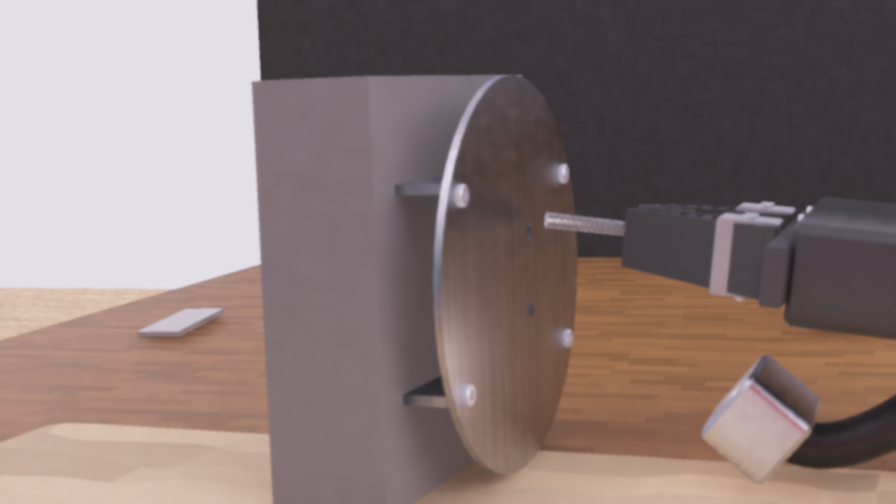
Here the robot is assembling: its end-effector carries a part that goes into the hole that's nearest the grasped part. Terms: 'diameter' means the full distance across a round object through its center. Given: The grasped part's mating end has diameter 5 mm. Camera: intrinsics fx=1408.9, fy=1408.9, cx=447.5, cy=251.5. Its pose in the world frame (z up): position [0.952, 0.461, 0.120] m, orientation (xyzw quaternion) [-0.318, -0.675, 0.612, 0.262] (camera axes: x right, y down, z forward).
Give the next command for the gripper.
Tilt the part's tail end 6 degrees up in the image and 5 degrees closer to the camera, pivoting on its tip. Shift the part 3.8 mm down in the image and 1.8 mm closer to the camera. Then slide it straight in.

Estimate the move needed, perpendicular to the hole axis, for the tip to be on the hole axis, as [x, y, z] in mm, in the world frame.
[2.0, 0.7, -3.6]

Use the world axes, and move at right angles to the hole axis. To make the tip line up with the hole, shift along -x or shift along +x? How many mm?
2.0 mm +x

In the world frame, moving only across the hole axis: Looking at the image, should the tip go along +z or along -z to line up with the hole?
-z

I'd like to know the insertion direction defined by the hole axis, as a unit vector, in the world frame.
[0.32, -0.95, 0.00]
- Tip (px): [546, 220]
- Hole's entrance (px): [529, 231]
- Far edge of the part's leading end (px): [548, 220]
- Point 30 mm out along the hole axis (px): [620, 232]

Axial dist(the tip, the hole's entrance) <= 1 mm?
No
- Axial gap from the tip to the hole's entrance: 5.3 mm
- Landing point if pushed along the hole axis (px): [530, 220]
